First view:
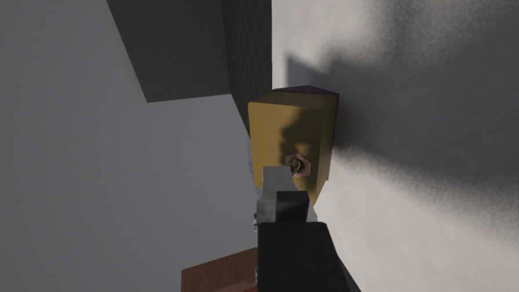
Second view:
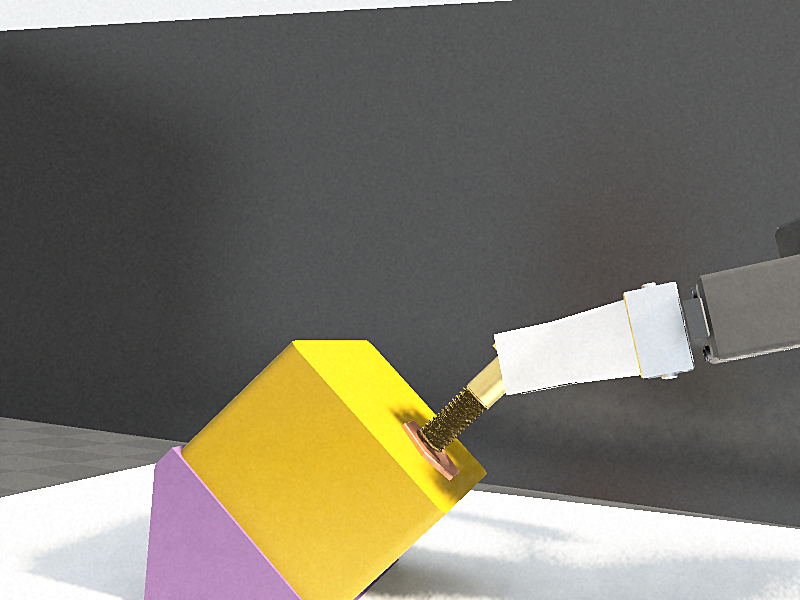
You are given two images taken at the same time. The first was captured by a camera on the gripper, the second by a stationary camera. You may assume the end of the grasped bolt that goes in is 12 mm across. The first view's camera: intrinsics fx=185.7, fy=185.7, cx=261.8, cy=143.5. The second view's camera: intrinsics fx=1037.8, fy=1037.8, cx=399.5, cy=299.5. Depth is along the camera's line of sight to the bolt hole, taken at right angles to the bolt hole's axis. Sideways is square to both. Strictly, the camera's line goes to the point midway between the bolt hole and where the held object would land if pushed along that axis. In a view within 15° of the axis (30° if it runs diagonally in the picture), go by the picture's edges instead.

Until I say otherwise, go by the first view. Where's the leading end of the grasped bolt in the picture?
(294, 163)
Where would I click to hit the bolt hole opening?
(297, 165)
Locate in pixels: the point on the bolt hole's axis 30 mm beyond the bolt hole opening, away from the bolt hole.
(284, 183)
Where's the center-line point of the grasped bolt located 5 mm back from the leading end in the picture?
(292, 166)
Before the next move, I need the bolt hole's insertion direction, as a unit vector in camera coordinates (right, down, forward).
[0.51, -0.41, 0.76]
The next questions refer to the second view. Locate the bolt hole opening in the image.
(432, 447)
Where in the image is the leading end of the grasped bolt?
(429, 441)
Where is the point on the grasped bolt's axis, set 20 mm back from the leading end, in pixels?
(469, 404)
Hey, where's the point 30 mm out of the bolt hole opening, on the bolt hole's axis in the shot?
(492, 392)
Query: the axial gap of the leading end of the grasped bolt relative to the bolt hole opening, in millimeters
0
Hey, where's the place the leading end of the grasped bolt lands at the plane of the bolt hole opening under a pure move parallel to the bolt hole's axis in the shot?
(429, 442)
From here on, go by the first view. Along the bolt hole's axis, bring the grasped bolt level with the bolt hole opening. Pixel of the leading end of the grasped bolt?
(294, 163)
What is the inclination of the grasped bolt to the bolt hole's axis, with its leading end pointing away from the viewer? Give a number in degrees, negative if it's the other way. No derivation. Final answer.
1
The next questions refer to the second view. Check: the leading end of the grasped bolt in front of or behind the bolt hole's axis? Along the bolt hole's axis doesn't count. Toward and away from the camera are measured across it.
behind
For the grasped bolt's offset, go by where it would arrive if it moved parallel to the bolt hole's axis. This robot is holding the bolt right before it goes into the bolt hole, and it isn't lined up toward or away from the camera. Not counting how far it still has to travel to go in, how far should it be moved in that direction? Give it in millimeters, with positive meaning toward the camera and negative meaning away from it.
+2 mm
